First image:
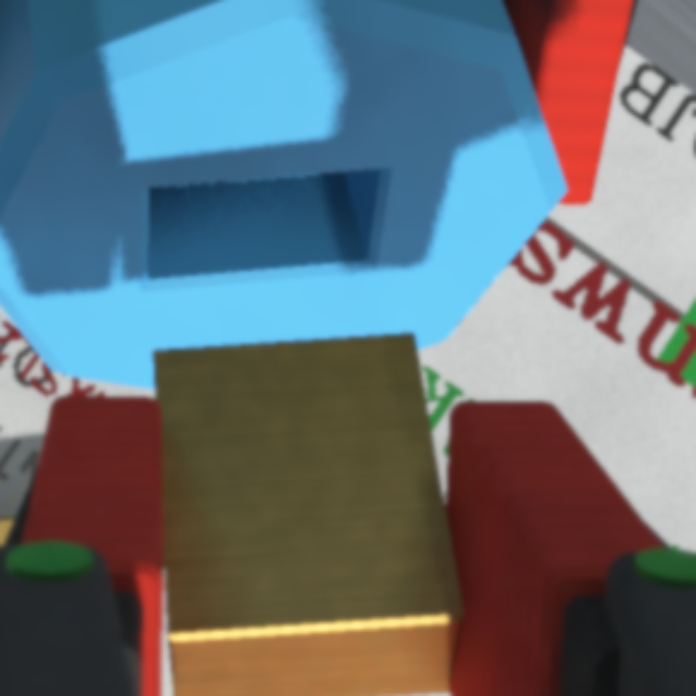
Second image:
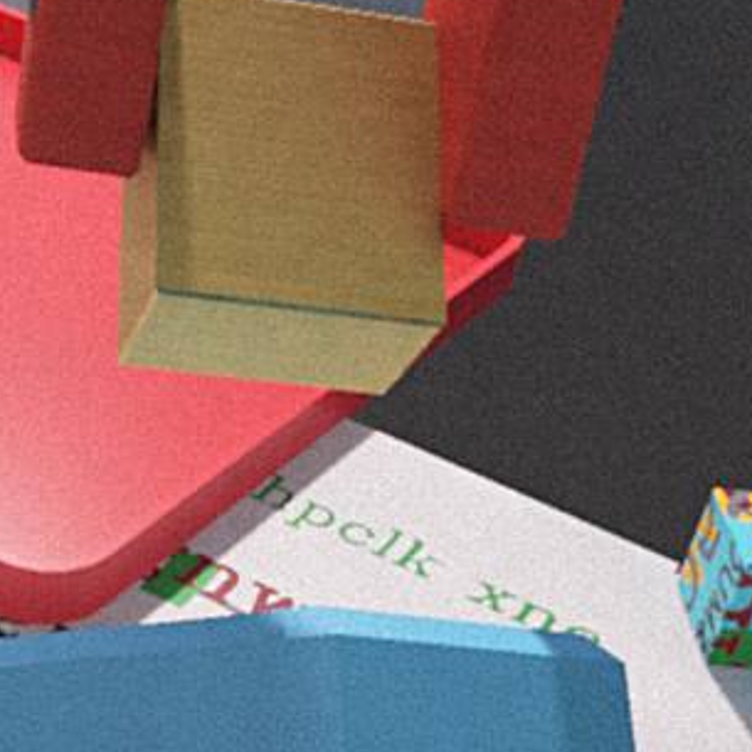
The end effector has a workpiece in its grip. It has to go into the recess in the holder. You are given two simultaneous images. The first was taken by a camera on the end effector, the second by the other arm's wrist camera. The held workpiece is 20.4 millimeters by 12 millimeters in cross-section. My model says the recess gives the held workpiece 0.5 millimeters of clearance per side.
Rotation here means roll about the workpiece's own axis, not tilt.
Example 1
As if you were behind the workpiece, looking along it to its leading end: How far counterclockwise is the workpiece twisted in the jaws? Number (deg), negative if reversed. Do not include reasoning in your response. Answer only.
4
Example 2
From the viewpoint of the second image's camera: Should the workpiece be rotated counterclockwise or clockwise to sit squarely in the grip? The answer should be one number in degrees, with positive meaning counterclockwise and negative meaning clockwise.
4
